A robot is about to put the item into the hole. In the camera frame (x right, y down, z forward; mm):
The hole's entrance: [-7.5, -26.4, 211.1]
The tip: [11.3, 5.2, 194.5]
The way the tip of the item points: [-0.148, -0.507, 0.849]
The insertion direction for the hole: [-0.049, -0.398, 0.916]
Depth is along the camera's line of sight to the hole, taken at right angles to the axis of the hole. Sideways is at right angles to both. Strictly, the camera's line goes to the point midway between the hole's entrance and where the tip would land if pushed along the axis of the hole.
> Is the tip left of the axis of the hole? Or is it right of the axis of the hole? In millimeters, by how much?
Right, 13.7 mm
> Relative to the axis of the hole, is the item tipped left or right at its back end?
Right
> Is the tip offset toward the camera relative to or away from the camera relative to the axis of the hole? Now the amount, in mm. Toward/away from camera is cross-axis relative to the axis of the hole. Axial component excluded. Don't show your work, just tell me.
Away, 24.8 mm
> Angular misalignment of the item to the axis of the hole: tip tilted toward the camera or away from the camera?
Toward
